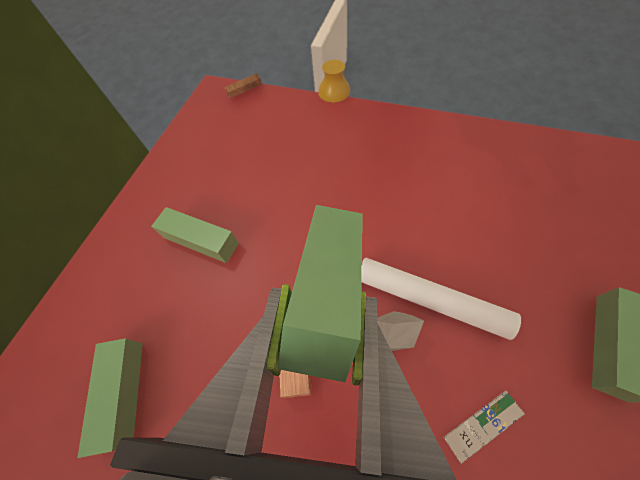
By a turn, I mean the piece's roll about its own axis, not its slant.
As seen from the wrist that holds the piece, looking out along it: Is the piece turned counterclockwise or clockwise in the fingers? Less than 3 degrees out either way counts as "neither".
clockwise
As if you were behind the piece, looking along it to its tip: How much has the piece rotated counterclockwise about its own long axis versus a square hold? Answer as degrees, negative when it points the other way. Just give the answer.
-7.8
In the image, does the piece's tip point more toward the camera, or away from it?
away
